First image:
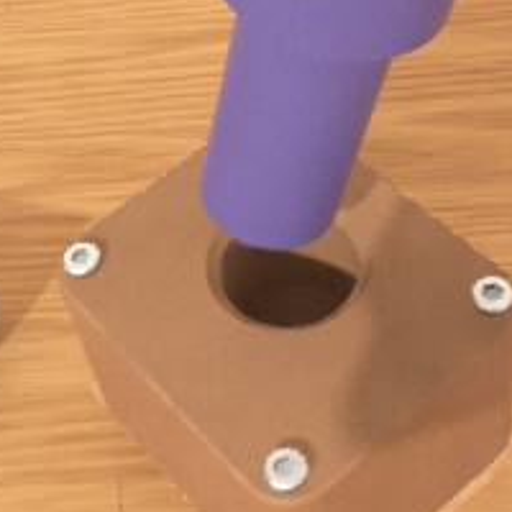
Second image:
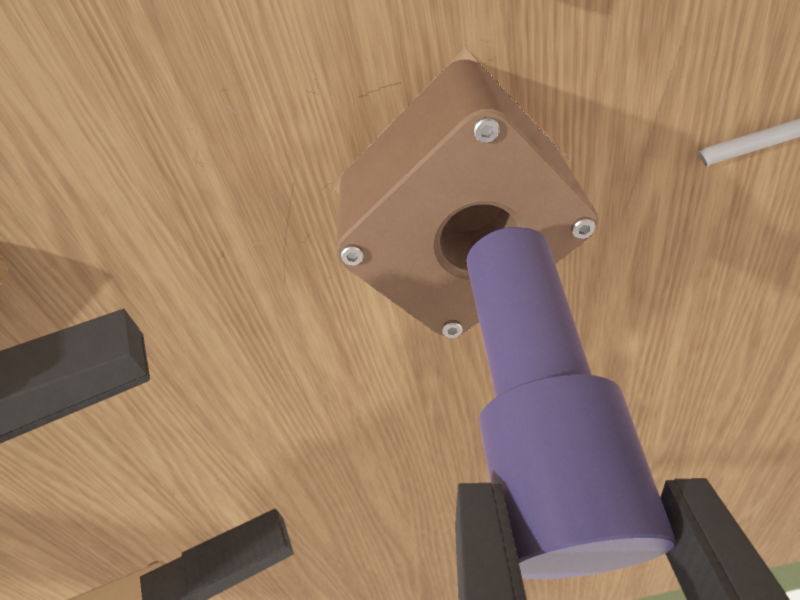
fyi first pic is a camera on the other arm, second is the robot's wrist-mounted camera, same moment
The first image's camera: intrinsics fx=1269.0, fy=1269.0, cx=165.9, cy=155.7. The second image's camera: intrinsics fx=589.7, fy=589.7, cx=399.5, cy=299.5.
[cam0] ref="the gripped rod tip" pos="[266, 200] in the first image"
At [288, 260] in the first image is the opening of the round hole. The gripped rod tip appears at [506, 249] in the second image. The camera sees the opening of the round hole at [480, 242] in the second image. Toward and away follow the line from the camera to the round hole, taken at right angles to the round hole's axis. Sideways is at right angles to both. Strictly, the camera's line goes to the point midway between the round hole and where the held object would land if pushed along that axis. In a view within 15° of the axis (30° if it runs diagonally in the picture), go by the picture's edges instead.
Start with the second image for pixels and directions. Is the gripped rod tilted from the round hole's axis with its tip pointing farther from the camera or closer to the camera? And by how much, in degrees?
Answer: 16° closer
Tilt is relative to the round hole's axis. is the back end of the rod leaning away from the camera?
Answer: yes
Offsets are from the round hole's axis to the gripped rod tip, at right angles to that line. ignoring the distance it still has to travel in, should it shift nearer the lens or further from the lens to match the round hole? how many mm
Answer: further from the lens, 1.0 mm
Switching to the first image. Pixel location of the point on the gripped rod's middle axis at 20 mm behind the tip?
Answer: [291, 113]
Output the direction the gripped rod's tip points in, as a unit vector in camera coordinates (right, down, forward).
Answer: [-0.12, 0.65, 0.75]
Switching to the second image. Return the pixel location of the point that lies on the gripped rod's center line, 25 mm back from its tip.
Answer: [527, 328]
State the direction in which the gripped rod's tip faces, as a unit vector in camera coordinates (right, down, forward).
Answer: [-0.10, -0.81, 0.58]
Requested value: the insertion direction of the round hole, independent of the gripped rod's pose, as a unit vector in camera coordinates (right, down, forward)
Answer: [-0.05, -0.62, 0.78]
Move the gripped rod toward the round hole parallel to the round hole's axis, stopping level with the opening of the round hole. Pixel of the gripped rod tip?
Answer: [500, 233]
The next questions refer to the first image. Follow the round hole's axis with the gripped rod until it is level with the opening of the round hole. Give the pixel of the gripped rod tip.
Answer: [271, 232]
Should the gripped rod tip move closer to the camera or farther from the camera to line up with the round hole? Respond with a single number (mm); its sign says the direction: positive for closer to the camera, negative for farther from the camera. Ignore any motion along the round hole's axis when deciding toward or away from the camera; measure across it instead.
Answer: 5.8
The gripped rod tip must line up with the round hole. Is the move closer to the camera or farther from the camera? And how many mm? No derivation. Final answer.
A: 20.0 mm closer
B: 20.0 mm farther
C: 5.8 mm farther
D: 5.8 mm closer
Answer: D
